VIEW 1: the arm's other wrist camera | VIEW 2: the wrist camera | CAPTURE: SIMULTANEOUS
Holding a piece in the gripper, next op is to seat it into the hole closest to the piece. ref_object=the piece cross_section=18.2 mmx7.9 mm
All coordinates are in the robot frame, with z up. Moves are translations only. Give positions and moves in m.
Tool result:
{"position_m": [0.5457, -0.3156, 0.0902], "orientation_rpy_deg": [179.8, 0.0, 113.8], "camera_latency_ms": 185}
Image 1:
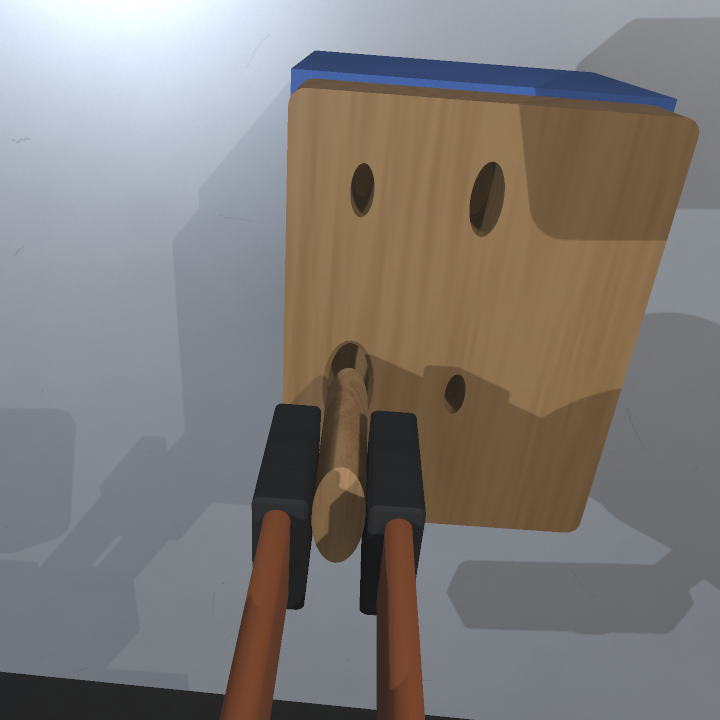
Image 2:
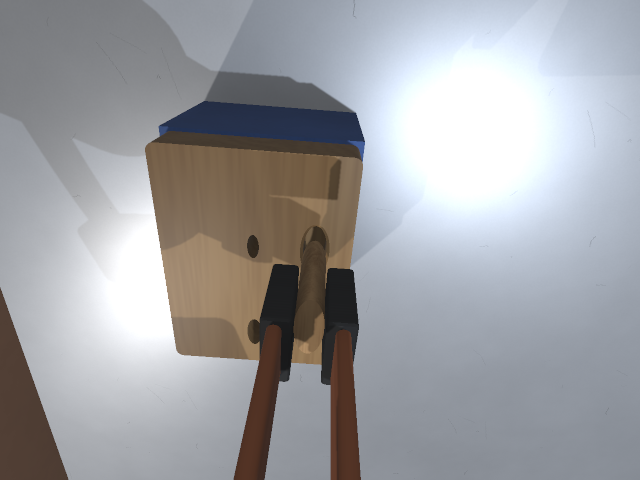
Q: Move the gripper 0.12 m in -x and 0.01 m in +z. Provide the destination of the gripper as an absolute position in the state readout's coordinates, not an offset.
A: [0.4257, -0.3156, 0.1002]
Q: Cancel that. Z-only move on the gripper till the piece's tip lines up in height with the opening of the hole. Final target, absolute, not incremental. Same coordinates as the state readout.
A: [0.5457, -0.3156, 0.0815]
